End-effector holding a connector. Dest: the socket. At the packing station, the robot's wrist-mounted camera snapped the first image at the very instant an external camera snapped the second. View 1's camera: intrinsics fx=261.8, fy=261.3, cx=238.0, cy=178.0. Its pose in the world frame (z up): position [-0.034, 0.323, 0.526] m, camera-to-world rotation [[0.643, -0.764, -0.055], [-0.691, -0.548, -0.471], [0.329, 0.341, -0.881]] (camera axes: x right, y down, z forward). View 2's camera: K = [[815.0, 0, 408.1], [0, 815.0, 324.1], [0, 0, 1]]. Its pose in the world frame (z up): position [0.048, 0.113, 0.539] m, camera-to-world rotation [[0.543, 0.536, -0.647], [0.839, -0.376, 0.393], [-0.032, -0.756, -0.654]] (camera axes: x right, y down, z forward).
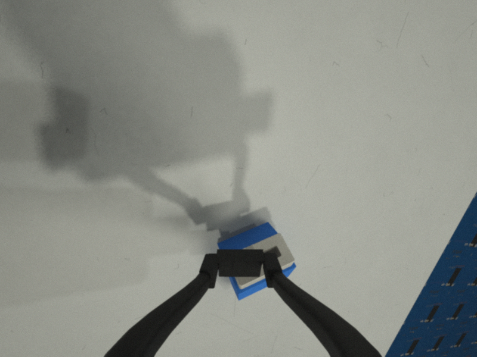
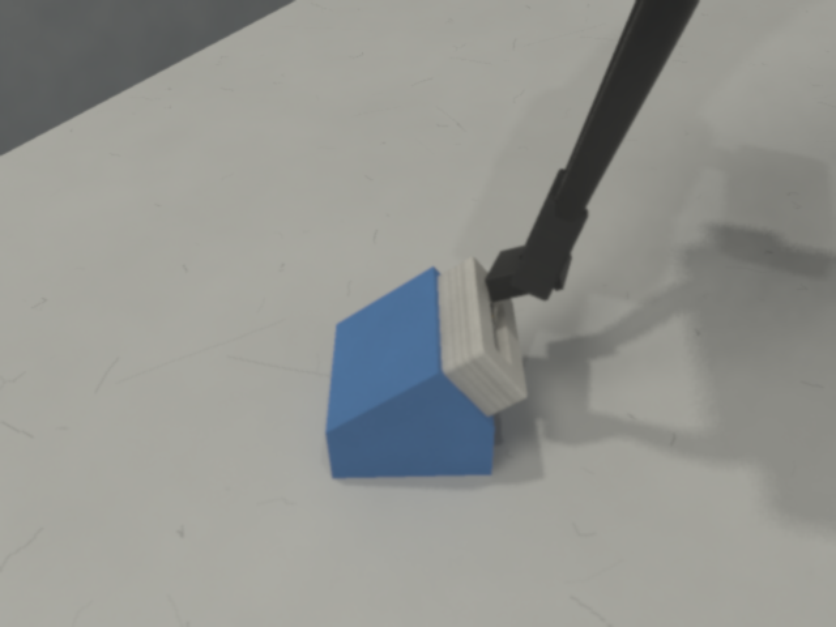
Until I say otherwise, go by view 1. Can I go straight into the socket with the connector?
No. Swing the connector's back end 16 degrees toward the bottom of the picture, pivoting on its leading end. Roll it 23 degrees counterclockwise, as seen from its back end. Shift the connector 13.5 mm right and 8.3 mm toward the top of the picture. Then slide it straight in.
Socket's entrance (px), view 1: (261, 258)
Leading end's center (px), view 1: (239, 271)
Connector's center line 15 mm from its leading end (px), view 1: (240, 258)
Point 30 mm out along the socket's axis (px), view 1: (265, 243)
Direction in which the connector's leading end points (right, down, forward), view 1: [-0.03, 0.73, 0.68]
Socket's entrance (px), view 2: (499, 323)
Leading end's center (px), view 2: (495, 275)
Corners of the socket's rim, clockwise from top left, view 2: (487, 283), (502, 301), (512, 366), (495, 348)
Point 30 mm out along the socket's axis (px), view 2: (607, 264)
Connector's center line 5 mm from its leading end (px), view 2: (514, 271)
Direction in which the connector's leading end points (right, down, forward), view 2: [-0.91, 0.20, 0.35]
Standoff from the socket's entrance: 1.9 mm
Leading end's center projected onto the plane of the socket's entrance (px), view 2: (489, 279)
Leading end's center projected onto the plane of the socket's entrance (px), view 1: (239, 272)
